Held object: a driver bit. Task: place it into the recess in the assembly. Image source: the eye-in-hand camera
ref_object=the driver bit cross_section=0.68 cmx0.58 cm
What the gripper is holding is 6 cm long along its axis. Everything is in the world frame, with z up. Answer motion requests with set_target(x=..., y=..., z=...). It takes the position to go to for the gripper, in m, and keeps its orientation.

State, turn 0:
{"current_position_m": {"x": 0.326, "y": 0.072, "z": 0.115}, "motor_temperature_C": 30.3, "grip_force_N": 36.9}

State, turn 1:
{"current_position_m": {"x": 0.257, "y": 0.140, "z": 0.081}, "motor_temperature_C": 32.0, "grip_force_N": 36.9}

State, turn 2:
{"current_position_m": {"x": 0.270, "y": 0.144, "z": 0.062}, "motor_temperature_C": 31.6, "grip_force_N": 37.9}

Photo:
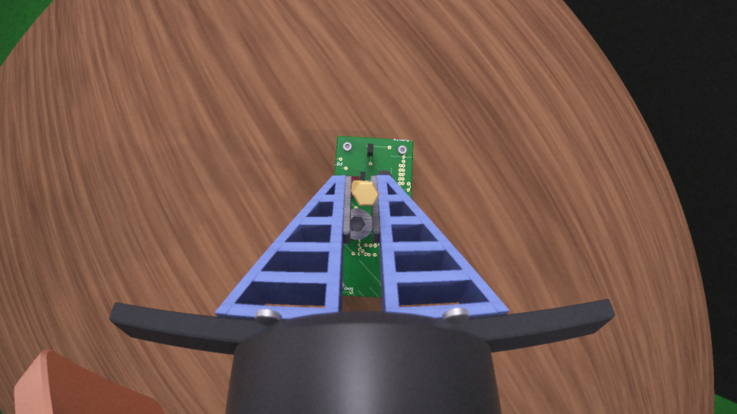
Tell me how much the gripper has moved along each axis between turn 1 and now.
{"x": 0.013, "y": 0.004, "z": -0.019}

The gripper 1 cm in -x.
set_target(x=0.260, y=0.144, z=0.062)
